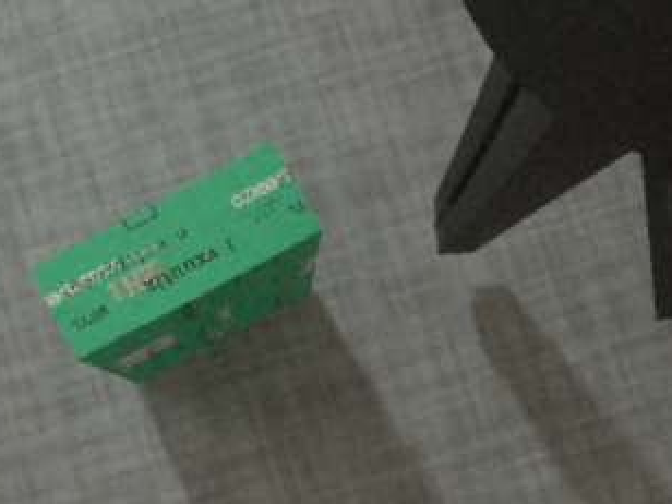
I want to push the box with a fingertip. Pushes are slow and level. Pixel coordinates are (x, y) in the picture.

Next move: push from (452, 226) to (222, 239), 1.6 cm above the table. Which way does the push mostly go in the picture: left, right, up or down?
left

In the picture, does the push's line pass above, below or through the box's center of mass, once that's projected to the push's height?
Above it

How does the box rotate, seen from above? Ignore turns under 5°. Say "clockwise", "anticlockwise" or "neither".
anticlockwise
